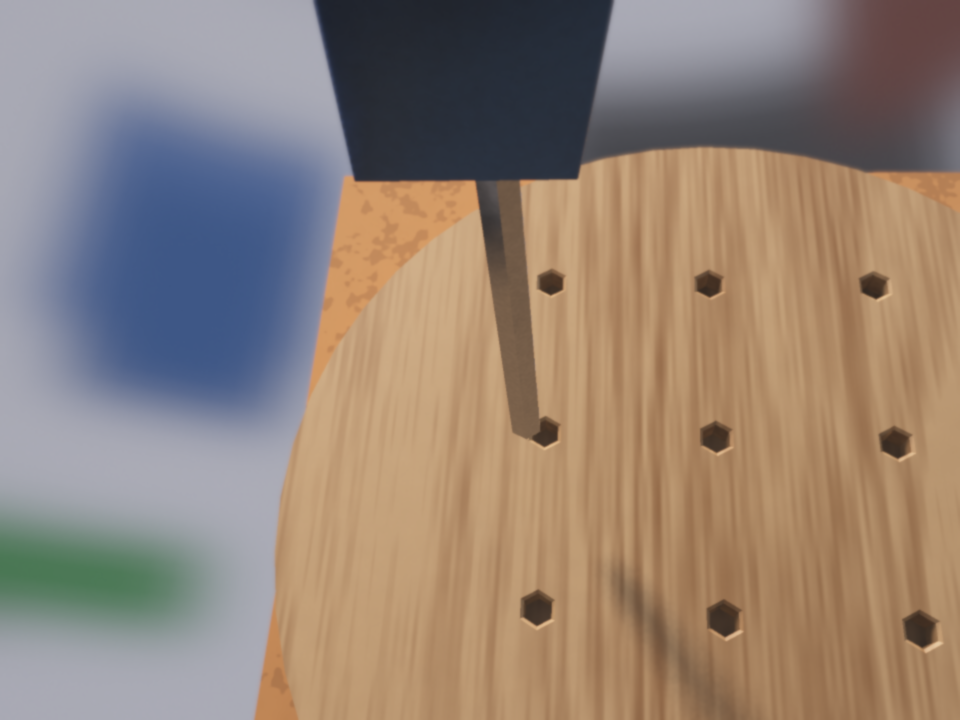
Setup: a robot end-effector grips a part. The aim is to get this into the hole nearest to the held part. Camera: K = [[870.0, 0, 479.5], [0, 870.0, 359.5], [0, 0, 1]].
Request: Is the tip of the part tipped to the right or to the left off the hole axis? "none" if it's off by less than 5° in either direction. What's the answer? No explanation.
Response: none
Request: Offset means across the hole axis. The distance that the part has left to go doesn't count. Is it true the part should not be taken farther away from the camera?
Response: No
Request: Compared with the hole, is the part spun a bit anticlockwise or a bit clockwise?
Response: anticlockwise
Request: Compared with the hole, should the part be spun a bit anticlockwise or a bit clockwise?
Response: clockwise
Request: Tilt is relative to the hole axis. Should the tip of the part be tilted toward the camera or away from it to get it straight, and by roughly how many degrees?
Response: Away from the camera, 5°
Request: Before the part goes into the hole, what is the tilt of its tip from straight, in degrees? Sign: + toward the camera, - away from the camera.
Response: +5°
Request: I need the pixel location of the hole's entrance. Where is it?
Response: [545, 432]
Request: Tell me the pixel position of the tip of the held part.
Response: [526, 425]
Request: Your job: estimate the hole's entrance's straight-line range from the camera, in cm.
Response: 14.3 cm
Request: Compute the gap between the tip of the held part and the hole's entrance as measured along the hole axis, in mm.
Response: 14.7
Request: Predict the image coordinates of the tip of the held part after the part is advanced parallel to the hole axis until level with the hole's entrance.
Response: [531, 457]
